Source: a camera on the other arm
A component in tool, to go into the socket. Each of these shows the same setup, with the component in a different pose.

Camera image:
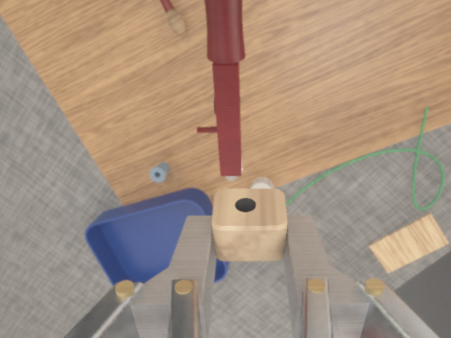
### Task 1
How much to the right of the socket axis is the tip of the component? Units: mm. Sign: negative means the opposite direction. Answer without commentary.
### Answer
-4.0
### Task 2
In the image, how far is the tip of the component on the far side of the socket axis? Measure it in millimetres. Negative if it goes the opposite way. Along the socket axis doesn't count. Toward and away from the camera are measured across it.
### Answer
-1.1

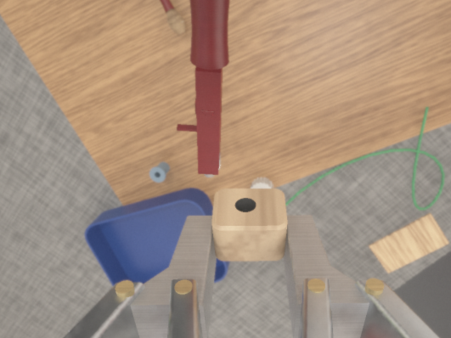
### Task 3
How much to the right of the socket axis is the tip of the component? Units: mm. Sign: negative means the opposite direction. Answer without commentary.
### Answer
-10.8
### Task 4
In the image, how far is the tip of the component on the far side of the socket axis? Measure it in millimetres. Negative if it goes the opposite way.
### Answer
1.9

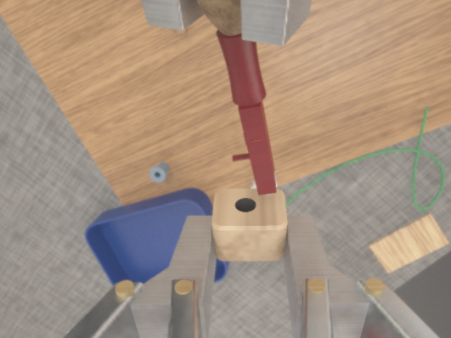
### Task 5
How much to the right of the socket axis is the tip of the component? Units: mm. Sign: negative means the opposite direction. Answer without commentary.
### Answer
7.7
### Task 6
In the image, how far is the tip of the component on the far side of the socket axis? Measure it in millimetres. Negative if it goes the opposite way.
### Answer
4.6
